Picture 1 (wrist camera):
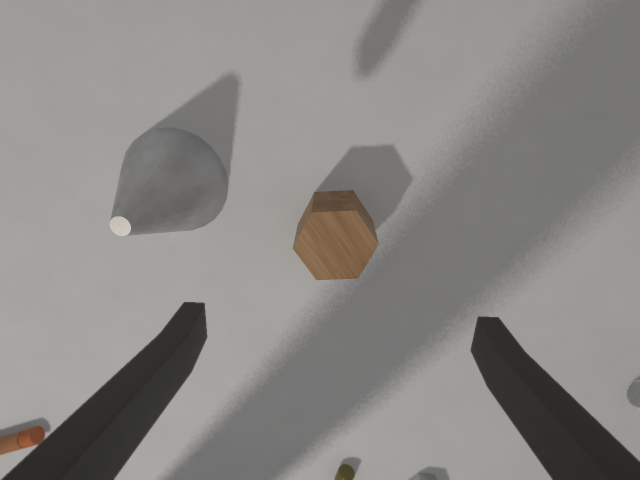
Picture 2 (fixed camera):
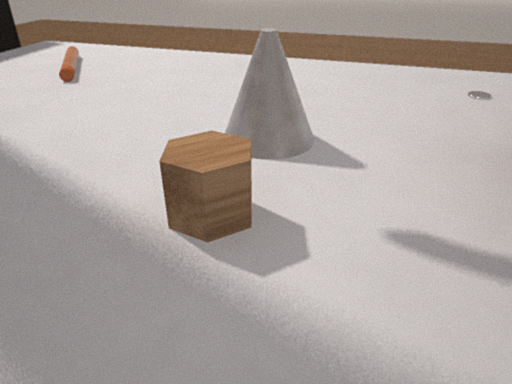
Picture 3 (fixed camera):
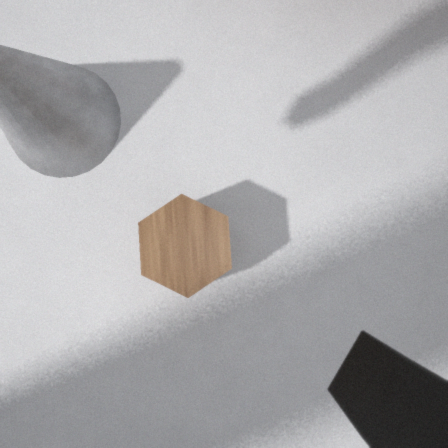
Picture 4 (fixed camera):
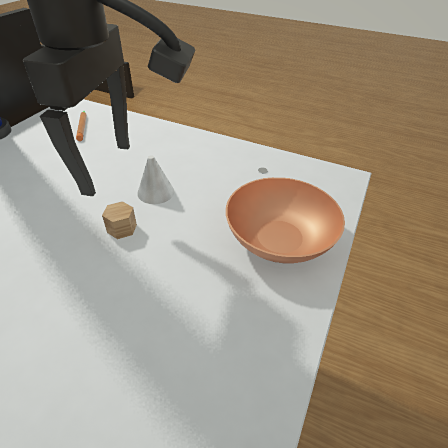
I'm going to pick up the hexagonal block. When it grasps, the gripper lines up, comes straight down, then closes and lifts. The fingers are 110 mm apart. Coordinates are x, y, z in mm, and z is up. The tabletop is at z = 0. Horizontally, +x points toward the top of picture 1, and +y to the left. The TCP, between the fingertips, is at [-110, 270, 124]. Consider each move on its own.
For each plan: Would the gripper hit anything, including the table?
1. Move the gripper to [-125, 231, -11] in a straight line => Yes
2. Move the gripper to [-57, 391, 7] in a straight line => Yes
